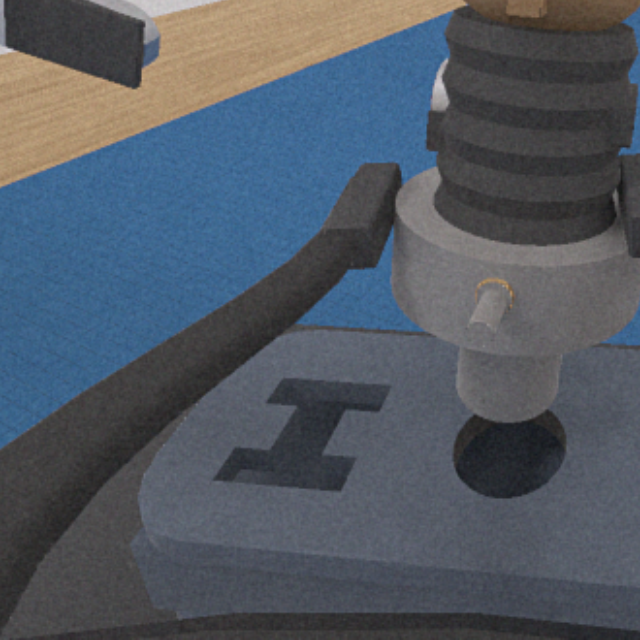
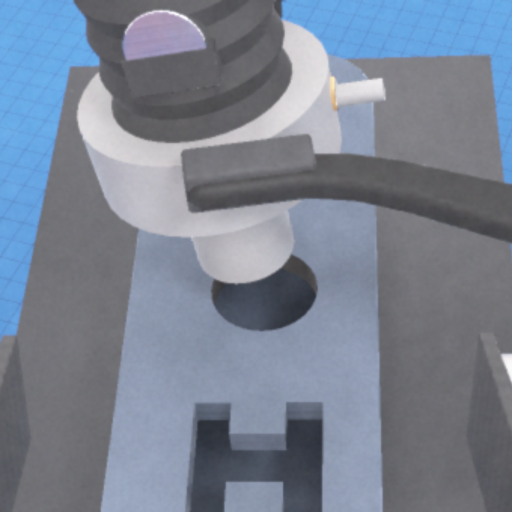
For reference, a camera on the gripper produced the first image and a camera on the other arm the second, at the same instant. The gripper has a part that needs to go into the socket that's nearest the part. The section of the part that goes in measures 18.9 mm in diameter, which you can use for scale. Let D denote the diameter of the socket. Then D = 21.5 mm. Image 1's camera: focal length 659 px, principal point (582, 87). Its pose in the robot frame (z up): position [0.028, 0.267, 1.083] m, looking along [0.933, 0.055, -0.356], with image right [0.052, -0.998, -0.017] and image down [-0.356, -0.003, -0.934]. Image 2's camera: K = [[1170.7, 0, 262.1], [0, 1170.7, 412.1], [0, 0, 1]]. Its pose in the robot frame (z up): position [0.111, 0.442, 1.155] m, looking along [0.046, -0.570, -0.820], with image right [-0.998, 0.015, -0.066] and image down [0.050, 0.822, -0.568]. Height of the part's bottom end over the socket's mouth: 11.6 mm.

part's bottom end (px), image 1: (507, 387)
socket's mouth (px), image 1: (510, 445)
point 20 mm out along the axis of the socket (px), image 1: (503, 362)
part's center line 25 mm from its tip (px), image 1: (519, 266)
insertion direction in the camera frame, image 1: [0.02, 0.93, 0.36]
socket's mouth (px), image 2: (264, 289)
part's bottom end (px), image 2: (247, 251)
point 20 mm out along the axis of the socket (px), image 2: (257, 219)
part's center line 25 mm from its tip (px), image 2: (217, 145)
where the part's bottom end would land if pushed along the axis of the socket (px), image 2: (251, 290)
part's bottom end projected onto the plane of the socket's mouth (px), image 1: (510, 433)

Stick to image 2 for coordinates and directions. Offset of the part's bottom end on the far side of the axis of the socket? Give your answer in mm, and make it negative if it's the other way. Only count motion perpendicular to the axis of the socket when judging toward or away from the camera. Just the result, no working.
-0.1

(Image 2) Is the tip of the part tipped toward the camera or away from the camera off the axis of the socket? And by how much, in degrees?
toward, 7.7 degrees

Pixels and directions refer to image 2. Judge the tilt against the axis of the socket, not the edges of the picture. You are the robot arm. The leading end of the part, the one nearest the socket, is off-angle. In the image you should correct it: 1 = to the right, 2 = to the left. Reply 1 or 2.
2

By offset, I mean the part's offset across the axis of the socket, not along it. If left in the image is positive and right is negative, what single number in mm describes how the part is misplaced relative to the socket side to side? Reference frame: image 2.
+2.6 mm

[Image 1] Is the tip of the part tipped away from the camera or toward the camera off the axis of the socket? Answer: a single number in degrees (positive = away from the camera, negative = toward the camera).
-6.0

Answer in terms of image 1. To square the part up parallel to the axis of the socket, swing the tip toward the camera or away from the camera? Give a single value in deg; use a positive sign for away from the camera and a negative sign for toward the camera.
6.0
